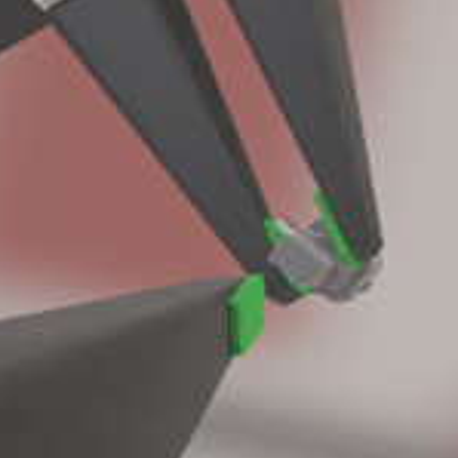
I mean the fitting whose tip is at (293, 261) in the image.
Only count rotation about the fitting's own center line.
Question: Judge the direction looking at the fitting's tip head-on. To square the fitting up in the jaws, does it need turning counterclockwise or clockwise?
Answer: Clockwise

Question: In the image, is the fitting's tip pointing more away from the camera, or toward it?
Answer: Toward

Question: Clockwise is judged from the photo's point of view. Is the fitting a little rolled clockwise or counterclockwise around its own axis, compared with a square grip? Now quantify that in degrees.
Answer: Counterclockwise, 20°
